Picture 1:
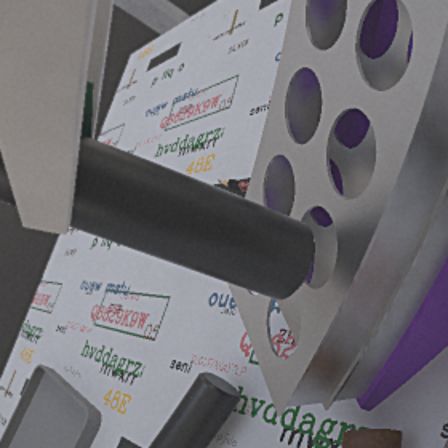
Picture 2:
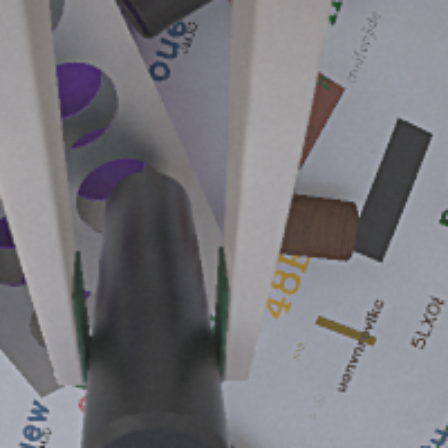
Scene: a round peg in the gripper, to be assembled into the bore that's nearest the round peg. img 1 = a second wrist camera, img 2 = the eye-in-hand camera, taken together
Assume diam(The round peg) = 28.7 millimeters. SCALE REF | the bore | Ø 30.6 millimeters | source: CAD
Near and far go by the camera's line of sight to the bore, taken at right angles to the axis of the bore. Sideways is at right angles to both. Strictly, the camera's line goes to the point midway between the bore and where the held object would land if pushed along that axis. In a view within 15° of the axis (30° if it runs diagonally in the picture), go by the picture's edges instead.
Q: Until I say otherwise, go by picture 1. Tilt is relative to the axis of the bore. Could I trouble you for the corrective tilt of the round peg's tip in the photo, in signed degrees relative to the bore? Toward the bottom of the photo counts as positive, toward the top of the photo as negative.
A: -18°
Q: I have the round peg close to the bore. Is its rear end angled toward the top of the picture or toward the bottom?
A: Top
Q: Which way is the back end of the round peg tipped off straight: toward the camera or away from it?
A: The back end is tipped toward the camera.
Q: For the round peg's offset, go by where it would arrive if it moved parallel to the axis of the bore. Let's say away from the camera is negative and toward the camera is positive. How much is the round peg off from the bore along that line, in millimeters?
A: +4 mm
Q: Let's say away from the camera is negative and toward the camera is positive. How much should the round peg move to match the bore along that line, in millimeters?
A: -4 mm
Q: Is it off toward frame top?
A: No
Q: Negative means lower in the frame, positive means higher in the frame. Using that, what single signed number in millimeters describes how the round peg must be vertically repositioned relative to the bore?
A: +5 mm
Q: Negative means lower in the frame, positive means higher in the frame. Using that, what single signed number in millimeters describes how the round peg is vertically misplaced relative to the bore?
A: -5 mm
